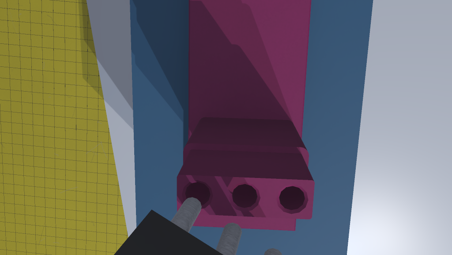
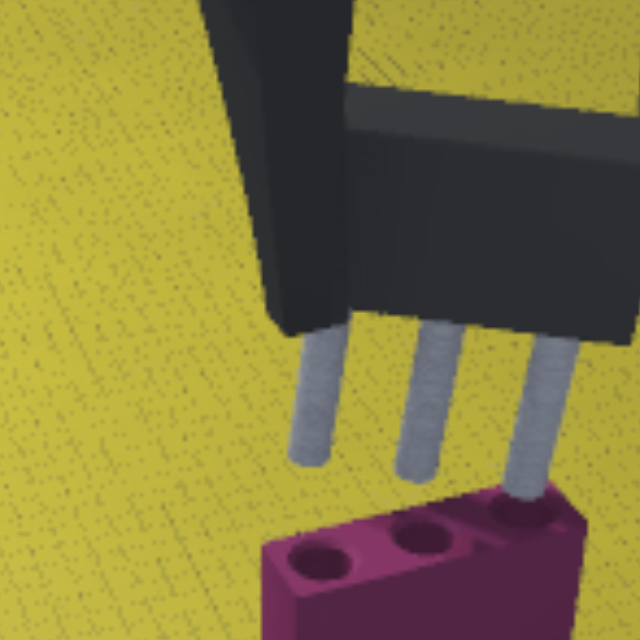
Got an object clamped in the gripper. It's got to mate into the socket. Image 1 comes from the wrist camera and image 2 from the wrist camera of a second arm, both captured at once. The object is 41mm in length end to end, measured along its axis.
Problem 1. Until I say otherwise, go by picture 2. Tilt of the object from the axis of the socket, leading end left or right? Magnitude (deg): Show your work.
Leading end at (414, 472)
30 mm back along its center line: (462, 224)
If it were straight, that would be at (431, 229)
The difference has a component of 30.9 px right
At about 9.97 px/mm, that's 30.9 / 9.97 = 3.1 mm
Its tail end leans asin(3.1 / 30) = 6° that way, so its leading end points left
=> 6° left
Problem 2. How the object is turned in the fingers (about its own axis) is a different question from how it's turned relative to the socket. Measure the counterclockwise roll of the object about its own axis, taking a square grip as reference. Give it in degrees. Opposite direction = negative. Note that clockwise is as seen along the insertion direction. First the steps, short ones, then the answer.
Across its leading end, its midline runs from (289, 454) to (542, 490)
Square in the fingers, that would run from (298, 487) to (526, 457)
So it's rolled about 29° clockwise
=> -29
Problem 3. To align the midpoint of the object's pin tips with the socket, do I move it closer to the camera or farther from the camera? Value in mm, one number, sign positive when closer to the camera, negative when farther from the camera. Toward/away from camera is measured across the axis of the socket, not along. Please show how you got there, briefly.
Picture 2: leading end at (414, 472), socket at (425, 533)
Picture 1: leading end at (232, 231), socket at (244, 197)
Let g be the gap along the axis, d the offset away from picture 2's camera, and s the offset to the right in picture 2
s ≈ -1.6 mm
In picture 2 it looks 6.8 mm out along the axis: 0.81 g + 0.59 d = 6.8
In picture 1 it looks 8.6 mm out along the axis: 0.39 g + 0.8 d - 0.45 s = 8.6
Solving: g = 1.9 mm, d = 8.9 mm
=> +8.9
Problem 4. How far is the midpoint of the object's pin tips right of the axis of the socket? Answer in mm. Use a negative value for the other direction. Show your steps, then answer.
Leading end at (414, 472), socket at (425, 533)
Gap along the axis ≈ 2.1 mm
Pushed straight in, it lands at (413, 487)
Its miss has a component of 14.7 px left
Scale that way ≈ 9.15 px/mm
Offset = 14.7 / 9.15 = 1.6 mm
=> -1.6
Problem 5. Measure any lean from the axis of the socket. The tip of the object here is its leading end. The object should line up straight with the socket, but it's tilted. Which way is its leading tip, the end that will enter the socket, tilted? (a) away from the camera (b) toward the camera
b
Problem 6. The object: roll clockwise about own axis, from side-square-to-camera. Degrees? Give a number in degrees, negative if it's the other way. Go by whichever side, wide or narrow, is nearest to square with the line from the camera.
-3
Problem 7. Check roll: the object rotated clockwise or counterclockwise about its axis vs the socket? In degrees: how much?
29° clockwise
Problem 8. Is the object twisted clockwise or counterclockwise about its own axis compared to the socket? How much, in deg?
29° clockwise
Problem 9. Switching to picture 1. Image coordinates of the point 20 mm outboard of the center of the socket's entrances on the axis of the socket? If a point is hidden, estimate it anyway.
(243, 236)
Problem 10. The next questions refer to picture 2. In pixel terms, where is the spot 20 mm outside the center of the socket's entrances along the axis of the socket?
(436, 376)
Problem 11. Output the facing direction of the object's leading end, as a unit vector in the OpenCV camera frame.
[-0.05, 0.79, 0.61]
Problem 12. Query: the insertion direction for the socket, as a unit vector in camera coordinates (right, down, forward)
[0.06, 0.77, 0.64]
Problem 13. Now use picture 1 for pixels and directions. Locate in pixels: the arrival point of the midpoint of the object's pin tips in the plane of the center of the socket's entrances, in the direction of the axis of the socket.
(232, 227)
